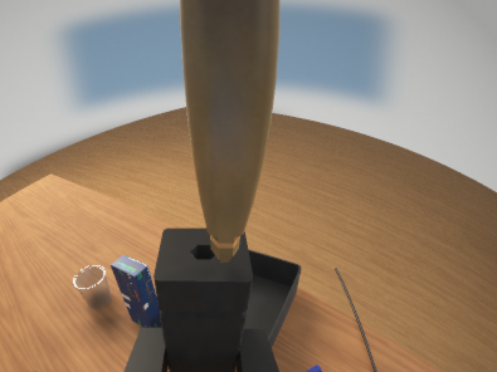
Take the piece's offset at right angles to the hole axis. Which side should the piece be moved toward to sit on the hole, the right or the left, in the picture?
left
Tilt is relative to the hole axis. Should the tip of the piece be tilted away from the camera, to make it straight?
No
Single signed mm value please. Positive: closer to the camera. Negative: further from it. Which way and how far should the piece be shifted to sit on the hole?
-3
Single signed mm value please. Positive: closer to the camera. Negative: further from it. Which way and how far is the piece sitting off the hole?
3
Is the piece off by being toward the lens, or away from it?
Toward the lens, 3 mm.
